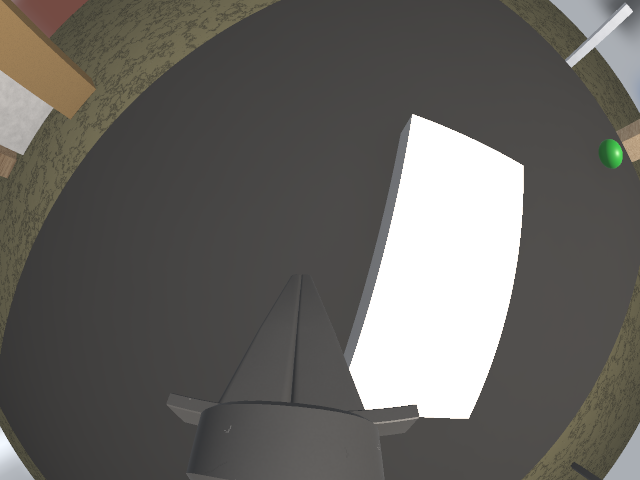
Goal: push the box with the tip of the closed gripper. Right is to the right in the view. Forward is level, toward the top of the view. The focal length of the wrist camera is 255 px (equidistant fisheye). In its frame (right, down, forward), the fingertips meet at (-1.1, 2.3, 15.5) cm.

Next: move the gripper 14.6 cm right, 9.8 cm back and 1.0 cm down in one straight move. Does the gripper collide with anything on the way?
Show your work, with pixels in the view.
Path of the gripper's tip: (301, 276) to (482, 386)
Height above the table: 2.0 cm to 1.0 cm
After 3.3 cm, a finger hits the box at (363, 325).
Answer: Yes.

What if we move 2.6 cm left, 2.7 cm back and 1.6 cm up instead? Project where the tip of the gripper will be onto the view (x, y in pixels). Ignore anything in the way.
(253, 323)

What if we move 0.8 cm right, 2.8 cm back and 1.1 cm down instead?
(315, 317)
